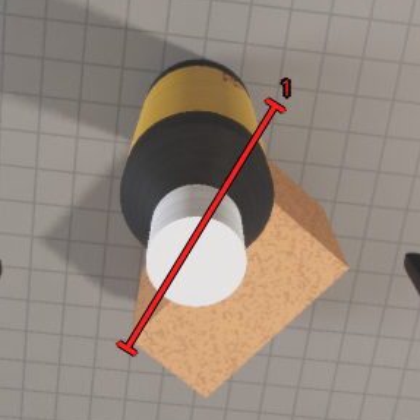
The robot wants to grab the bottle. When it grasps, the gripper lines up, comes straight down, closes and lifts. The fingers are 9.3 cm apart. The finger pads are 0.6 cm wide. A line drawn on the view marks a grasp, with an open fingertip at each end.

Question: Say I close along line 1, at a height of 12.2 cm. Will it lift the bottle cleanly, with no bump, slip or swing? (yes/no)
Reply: yes
